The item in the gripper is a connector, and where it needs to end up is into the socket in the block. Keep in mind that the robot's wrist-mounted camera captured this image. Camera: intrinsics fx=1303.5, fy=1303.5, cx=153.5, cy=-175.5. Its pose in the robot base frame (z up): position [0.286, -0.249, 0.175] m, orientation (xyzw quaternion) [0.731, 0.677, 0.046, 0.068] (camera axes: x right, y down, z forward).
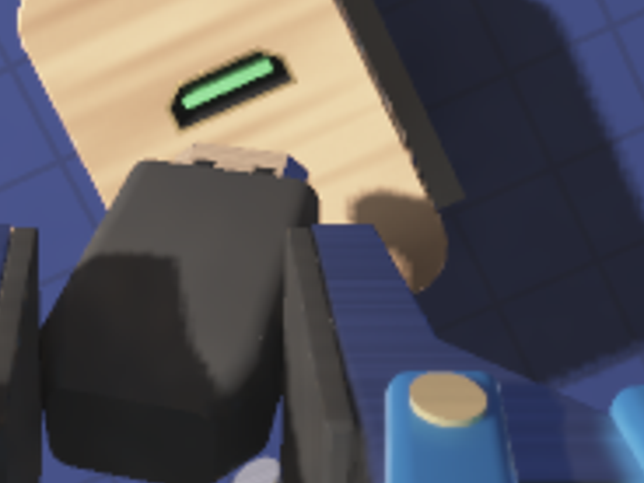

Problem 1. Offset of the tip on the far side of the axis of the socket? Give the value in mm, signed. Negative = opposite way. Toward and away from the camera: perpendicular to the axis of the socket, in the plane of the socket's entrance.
2
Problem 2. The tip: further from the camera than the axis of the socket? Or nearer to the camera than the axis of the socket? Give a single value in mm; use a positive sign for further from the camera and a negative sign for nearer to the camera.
2
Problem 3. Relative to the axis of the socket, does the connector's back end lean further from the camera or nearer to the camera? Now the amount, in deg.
5 deg further
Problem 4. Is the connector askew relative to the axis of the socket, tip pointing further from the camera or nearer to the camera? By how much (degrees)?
5 deg nearer
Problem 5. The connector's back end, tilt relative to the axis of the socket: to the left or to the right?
Left
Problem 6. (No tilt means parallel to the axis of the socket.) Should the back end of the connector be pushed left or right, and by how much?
Right, 15°
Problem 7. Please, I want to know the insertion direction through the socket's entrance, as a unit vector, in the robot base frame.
[0.00, 0.00, -1.00]
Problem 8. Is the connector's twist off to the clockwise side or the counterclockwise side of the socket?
clockwise
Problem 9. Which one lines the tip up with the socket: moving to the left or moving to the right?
Left
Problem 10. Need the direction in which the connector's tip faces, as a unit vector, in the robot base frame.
[-0.09, 0.26, -0.96]
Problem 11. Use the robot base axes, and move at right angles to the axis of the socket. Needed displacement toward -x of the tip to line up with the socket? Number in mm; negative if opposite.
2
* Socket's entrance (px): (227, 87)
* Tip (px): (242, 165)
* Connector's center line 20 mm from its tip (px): (196, 277)
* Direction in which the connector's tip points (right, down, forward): [0.27, -0.26, 0.93]
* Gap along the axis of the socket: 17 mm
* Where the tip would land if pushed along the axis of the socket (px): (237, 106)
